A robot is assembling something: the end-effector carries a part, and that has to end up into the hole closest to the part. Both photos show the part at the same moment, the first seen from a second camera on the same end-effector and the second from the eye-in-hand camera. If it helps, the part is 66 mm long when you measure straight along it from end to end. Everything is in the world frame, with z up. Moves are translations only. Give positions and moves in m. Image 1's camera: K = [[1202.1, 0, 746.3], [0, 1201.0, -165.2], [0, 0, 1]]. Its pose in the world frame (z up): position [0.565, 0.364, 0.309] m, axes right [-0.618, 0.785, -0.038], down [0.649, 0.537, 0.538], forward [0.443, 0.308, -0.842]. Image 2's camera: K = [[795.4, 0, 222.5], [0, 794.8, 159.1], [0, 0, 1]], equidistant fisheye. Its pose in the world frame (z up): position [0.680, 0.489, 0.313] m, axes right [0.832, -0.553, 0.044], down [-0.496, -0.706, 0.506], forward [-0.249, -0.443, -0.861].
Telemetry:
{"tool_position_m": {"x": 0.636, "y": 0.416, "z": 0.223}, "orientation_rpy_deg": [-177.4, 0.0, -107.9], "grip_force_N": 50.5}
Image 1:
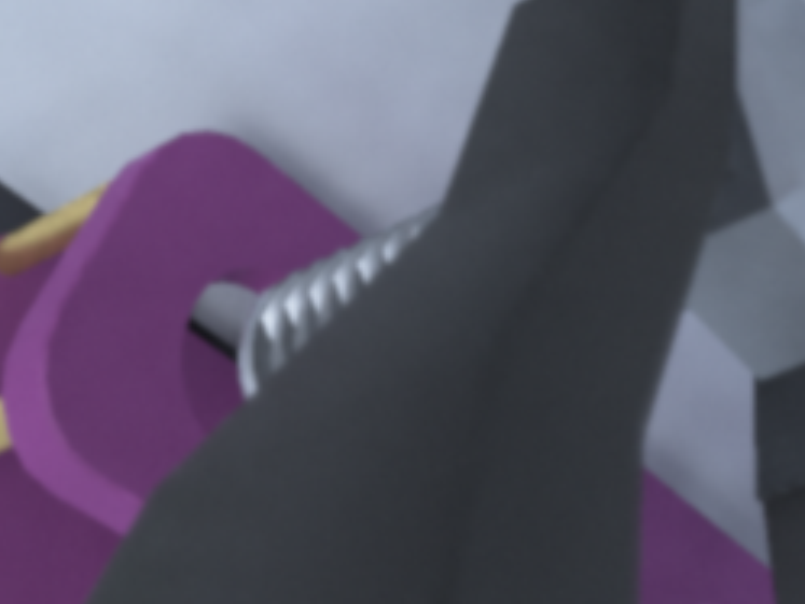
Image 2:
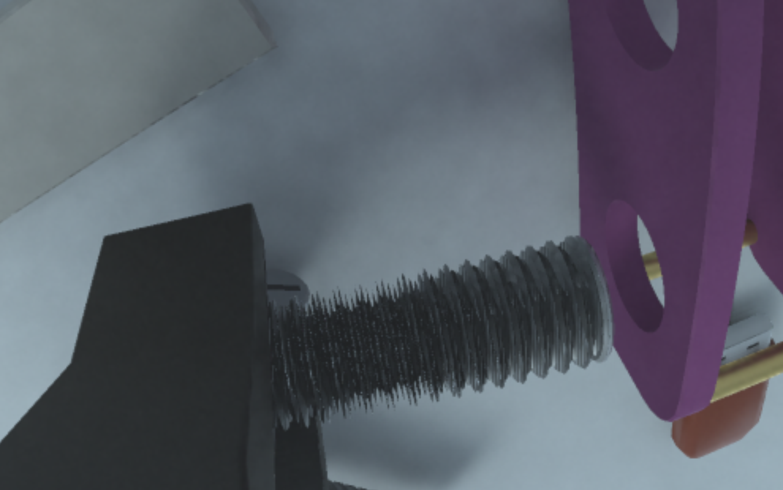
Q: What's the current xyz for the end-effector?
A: {"x": 0.636, "y": 0.416, "z": 0.223}
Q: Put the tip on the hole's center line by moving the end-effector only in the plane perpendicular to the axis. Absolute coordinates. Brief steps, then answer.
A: Now at {"x": 0.636, "y": 0.416, "z": 0.223}
Move by {"x": 0.000, "y": 0.000, "z": -0.004}
x: 0.636 + 0.000 = 0.636
y: 0.416 + 0.000 = 0.416
z: 0.223 - 0.004 = 0.219
=> {"x": 0.636, "y": 0.416, "z": 0.219}
